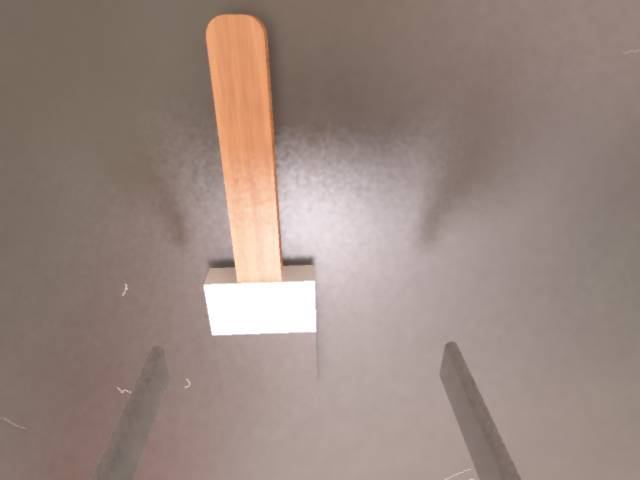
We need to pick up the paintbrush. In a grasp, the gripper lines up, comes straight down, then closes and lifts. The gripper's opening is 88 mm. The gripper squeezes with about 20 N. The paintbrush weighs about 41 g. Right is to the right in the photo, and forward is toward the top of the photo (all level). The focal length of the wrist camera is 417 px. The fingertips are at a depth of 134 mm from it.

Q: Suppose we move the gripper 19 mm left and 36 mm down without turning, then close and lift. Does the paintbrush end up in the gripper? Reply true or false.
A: false

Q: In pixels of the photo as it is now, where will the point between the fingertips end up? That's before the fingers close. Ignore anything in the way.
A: (257, 295)

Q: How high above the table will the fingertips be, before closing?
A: 18 mm

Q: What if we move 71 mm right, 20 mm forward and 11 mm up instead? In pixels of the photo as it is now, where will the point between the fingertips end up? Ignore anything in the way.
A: (556, 328)

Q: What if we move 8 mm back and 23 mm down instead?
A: (306, 332)

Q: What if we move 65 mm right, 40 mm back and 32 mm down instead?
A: (455, 373)
